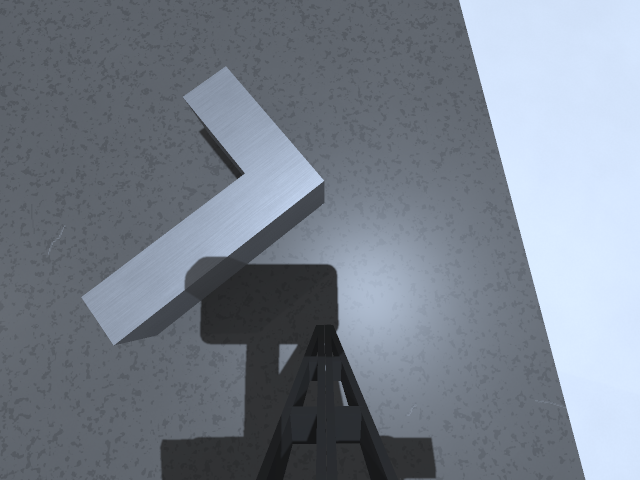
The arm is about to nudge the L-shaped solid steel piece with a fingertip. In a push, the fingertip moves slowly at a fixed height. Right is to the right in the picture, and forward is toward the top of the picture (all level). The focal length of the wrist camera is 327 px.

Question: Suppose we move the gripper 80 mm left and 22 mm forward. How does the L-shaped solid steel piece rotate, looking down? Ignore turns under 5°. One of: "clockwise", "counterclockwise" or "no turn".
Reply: clockwise

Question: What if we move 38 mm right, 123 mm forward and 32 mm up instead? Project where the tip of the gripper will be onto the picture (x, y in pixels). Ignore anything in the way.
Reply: (419, 15)
